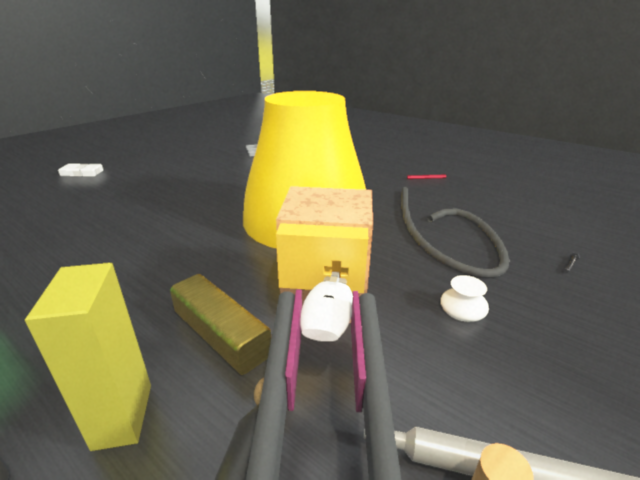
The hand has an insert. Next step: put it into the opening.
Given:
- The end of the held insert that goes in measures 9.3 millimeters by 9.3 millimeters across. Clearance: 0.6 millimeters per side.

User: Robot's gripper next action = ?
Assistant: Tilt the insert's rear end 6 deg right, pivoting on its leading end. Shift the insert 1.7 mm closer to the camera. Then push it straight in.
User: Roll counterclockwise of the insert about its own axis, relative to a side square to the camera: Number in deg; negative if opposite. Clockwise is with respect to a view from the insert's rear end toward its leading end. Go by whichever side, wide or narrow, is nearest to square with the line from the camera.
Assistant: 12
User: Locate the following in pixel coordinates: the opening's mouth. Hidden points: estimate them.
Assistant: x=336, y=271
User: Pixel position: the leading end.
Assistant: x=335, y=279
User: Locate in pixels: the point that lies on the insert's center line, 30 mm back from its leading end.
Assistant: x=322, y=327
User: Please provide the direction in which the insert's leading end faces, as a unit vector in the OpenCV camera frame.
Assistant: [0.20, -0.47, 0.86]
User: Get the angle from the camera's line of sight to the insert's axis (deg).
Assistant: 35 deg
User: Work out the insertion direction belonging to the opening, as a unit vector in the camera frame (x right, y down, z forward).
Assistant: [0.10, -0.50, 0.86]
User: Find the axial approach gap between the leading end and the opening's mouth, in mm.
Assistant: 4.0 mm
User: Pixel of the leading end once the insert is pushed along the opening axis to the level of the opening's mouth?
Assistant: x=336, y=274
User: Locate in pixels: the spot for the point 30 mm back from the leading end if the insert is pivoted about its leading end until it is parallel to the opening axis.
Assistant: x=330, y=329
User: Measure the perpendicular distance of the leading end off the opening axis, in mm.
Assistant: 1.8 mm
